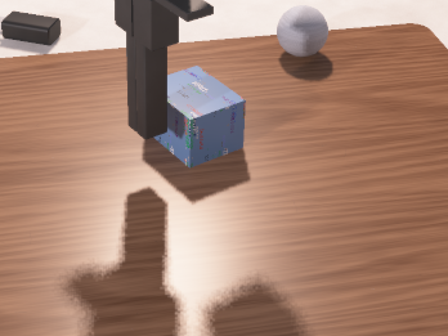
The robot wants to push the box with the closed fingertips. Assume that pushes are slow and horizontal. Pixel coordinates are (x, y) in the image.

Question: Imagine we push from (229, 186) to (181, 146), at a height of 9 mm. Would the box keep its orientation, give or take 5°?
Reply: No.
